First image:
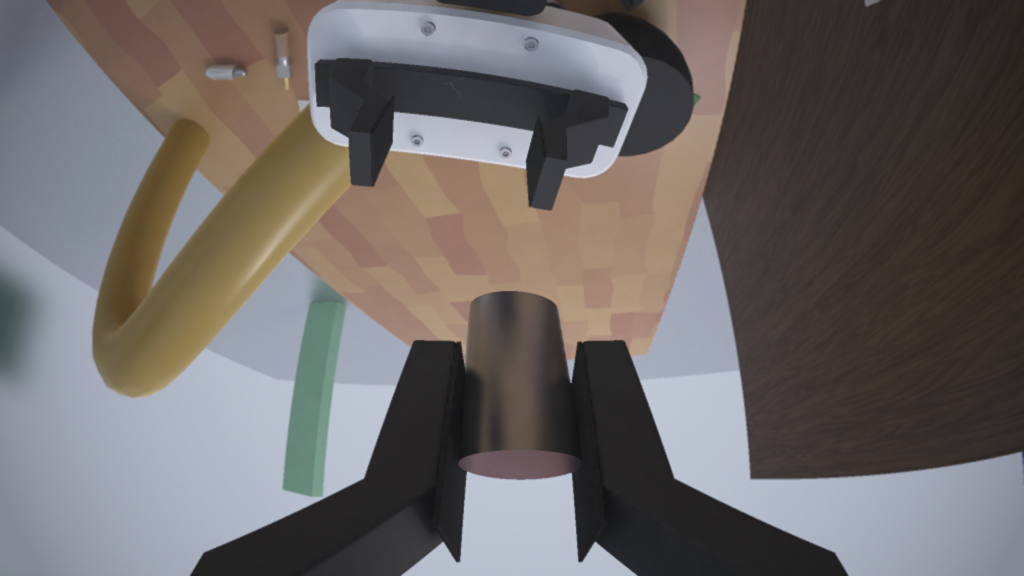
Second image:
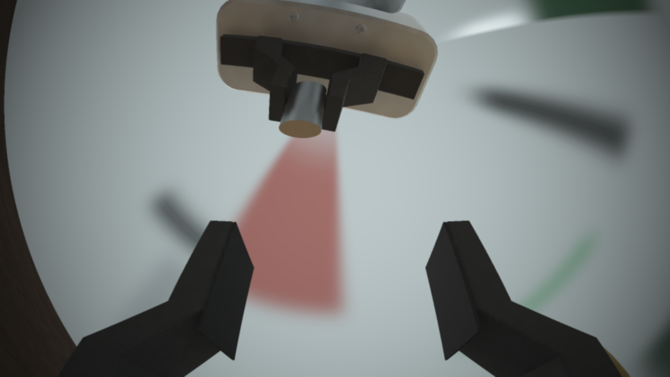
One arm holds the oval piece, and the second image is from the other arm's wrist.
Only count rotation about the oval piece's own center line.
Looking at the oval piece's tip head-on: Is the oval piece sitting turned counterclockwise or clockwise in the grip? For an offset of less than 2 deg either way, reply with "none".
counterclockwise
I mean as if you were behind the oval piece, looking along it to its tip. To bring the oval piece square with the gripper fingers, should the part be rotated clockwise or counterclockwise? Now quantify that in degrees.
counterclockwise, 7 deg
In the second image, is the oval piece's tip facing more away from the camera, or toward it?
toward
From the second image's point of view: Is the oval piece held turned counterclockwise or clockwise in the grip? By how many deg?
counterclockwise, 7 deg
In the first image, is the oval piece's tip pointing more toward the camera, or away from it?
away
